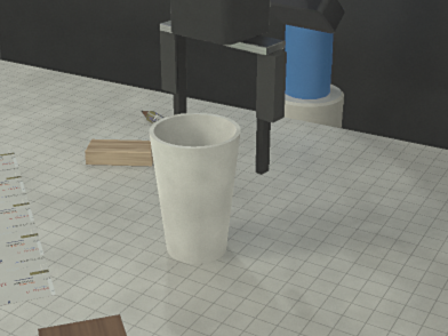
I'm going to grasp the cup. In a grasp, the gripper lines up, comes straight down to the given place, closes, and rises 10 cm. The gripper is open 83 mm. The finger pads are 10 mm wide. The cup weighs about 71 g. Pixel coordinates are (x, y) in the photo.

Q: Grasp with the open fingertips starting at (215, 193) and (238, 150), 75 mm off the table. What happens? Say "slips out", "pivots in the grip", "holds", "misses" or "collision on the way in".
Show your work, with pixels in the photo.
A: Way in: clear.
The fingers overlap it by 34 mm from their tips.
They meet a corner or a slope.
That's too steep for friction to hold.
Answer: slips out
